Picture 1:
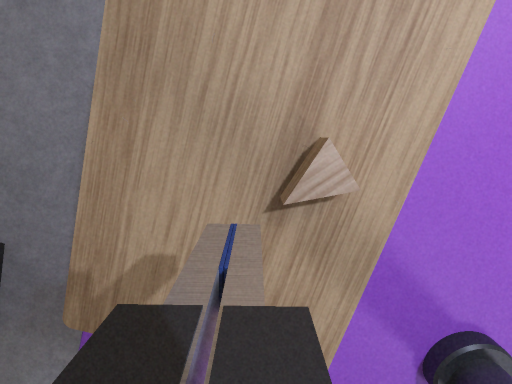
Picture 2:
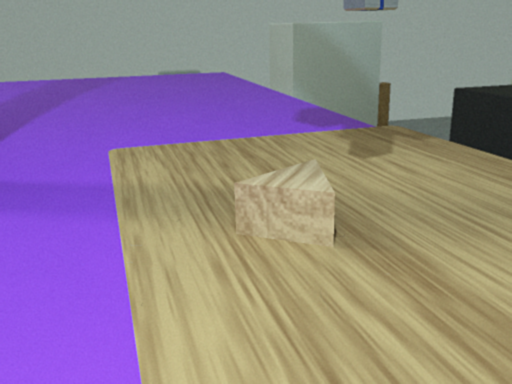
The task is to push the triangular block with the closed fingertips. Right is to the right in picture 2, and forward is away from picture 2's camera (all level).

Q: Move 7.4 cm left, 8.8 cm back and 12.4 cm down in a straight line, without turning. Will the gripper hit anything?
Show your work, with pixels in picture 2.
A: Path of the gripper's tip: (370, 10) to (248, 271)
Height above the table: 11.4 cm to -0.9 cm
After 11.8 cm, a finger hits the triangular block at (287, 188).
Answer: Yes.
